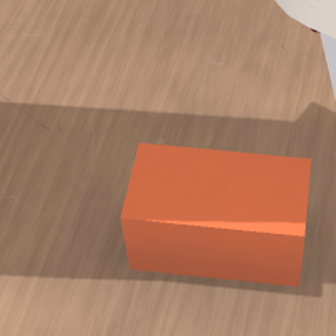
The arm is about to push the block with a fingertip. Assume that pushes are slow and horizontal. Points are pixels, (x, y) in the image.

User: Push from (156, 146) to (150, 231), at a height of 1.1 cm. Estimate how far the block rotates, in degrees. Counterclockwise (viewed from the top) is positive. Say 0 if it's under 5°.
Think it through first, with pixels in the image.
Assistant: In the image, it goes mostly down.
The center of mass is at (219, 215). Projected to the push's height, it's at (219, 226).
The push's line passes left of the center of mass.
Pushing down, left of the center of mass, turns it counterclockwise.
Answer: 40
